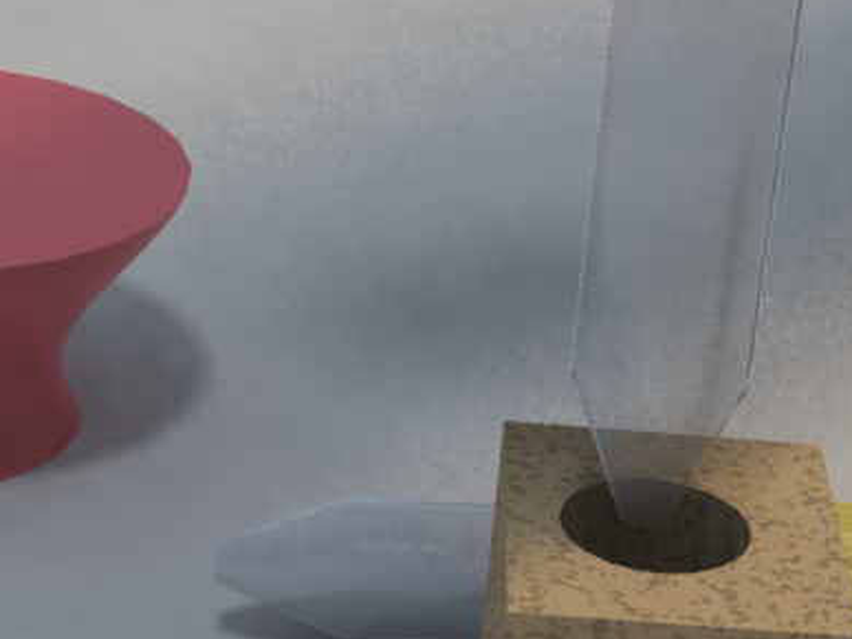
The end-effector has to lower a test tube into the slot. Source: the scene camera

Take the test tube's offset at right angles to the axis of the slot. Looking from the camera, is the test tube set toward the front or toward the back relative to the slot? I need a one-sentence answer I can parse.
It is set toward the back.
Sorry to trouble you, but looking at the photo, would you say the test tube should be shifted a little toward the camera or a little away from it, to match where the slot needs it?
toward
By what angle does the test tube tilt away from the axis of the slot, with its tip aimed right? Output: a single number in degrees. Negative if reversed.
0
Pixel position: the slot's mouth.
(655, 524)
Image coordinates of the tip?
(641, 517)
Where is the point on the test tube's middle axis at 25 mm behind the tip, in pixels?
(668, 310)
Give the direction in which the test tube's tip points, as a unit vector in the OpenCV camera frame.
[-0.11, 0.92, 0.39]
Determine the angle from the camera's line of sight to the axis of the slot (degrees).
62
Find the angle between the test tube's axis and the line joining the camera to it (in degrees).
62
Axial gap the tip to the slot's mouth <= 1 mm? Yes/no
Yes
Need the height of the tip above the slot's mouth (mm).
0.2
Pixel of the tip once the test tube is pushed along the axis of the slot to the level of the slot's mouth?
(641, 518)
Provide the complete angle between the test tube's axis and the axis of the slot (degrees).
0
